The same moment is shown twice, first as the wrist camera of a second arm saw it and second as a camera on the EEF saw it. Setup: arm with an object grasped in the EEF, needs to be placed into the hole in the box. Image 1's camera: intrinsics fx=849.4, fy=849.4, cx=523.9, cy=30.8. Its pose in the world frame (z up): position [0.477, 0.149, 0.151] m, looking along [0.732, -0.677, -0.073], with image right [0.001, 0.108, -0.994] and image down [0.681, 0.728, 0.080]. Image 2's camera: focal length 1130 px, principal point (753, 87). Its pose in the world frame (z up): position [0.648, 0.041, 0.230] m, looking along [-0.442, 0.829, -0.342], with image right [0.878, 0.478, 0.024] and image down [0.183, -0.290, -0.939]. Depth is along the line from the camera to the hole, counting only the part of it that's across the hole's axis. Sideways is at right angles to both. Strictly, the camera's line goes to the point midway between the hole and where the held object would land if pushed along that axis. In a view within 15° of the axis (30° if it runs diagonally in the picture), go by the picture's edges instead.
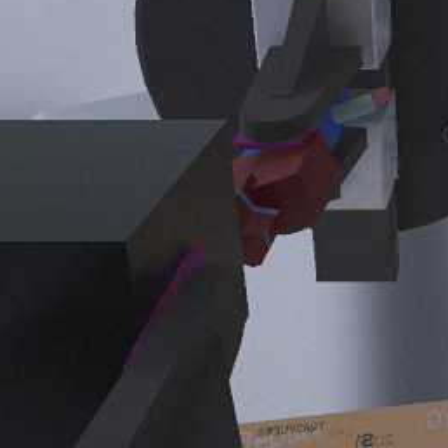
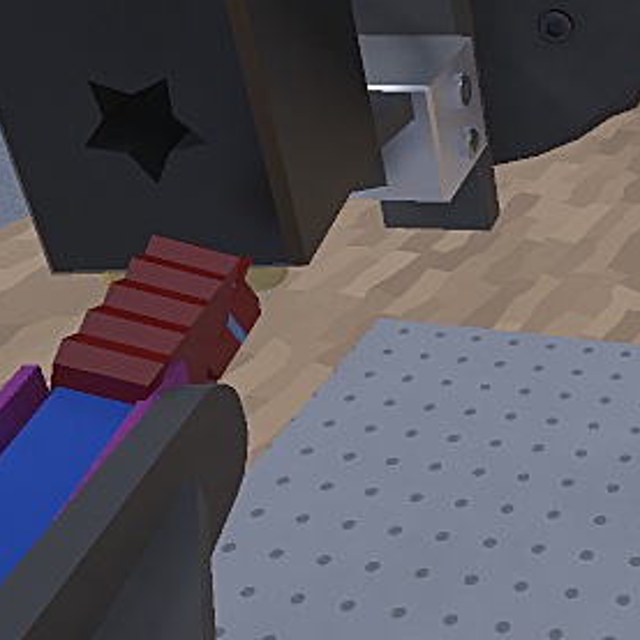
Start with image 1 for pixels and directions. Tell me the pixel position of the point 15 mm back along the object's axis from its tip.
(267, 185)
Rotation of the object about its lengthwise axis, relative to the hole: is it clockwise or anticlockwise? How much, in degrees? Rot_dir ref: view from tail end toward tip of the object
20.9 deg clockwise
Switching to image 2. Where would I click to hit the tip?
(219, 277)
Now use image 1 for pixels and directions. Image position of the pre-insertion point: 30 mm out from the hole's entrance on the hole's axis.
(200, 116)
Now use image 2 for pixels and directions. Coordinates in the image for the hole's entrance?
(141, 127)
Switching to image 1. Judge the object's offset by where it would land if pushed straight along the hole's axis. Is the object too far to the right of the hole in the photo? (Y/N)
Y
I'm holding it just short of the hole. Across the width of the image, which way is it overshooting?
To the right.
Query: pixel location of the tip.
(231, 246)
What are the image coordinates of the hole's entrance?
(100, 224)
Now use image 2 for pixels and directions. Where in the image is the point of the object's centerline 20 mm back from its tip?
(99, 443)
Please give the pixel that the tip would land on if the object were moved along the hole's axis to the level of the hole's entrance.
(247, 238)
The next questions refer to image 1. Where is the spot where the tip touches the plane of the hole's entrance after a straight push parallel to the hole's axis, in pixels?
(213, 276)
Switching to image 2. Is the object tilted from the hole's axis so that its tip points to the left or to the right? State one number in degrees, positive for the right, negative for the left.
0.4
